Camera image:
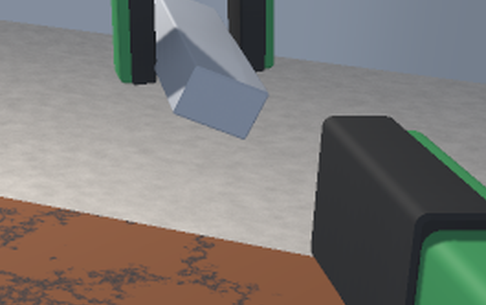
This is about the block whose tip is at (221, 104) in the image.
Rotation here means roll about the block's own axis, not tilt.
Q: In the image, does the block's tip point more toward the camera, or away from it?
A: toward

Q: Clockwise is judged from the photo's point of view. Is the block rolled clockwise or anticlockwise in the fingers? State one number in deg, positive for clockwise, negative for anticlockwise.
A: 27
